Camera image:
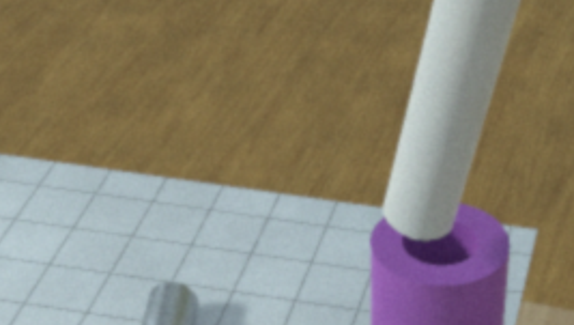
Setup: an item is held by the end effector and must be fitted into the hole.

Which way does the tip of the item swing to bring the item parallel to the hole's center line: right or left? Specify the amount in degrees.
right, 11°
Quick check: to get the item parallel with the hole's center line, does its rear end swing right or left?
left
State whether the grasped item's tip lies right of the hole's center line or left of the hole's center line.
left
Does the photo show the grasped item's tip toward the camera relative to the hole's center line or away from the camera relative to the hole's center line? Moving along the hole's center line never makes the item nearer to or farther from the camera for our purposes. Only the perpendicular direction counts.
toward
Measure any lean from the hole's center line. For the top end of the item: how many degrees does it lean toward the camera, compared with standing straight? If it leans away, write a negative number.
+5°
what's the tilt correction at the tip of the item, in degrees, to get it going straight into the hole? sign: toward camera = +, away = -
+5°
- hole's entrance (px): (440, 241)
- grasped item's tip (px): (416, 221)
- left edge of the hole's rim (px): (401, 240)
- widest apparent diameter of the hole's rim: 77 px
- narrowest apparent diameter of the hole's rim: 46 px
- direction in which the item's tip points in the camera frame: [-0.24, 0.63, 0.74]
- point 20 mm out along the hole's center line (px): (443, 153)
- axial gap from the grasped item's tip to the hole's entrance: 7.9 mm
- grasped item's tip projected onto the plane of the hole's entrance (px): (416, 255)
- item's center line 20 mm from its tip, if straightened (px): (418, 128)
